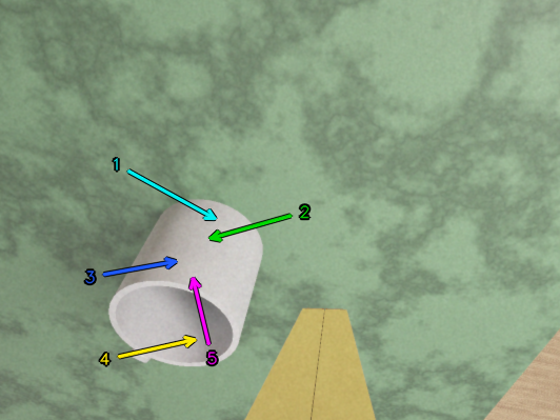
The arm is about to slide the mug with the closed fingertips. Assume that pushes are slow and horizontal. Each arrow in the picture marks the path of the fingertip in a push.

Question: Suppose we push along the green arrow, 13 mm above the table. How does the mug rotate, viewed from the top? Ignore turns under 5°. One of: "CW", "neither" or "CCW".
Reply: CCW
